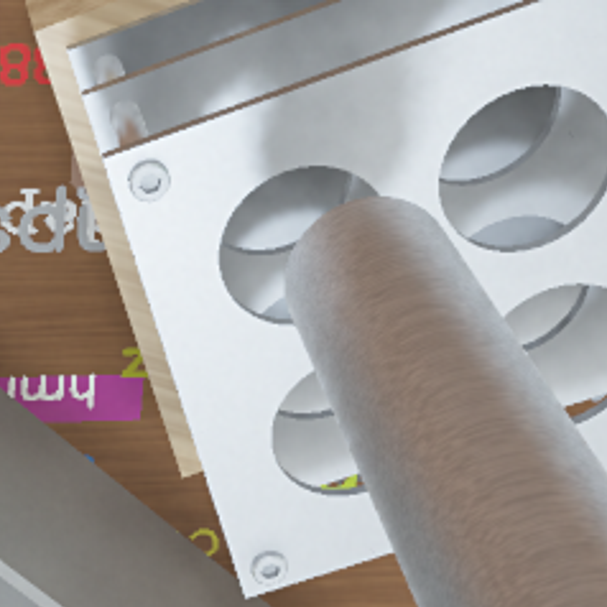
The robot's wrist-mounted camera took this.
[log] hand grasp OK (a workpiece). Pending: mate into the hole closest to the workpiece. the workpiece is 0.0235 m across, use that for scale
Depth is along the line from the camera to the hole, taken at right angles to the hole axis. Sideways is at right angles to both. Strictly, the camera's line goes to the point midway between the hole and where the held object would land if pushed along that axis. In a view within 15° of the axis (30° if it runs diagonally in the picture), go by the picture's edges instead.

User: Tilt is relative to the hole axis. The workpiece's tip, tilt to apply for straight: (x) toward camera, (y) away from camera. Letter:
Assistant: x

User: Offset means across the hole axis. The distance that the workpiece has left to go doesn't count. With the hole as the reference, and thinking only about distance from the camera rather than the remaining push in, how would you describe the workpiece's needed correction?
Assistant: Further from the camera

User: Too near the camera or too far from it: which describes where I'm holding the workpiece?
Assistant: Too near the camera.

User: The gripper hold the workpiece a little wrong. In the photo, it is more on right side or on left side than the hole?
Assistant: Right side

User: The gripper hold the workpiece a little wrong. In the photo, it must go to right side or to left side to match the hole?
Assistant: Left side
